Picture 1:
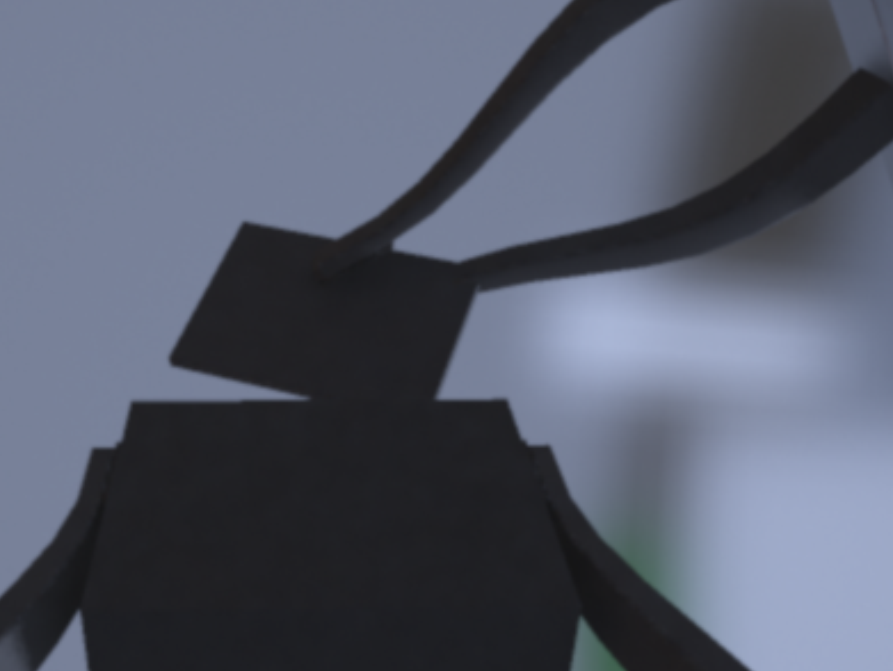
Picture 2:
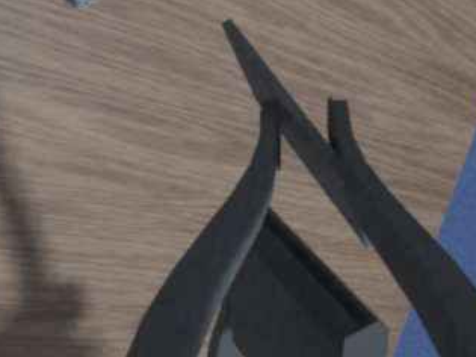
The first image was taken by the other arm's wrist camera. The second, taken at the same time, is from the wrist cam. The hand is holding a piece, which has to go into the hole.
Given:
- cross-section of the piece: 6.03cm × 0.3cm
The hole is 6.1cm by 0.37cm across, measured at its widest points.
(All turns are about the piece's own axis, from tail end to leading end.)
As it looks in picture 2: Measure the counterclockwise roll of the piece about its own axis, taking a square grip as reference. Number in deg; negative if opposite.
32
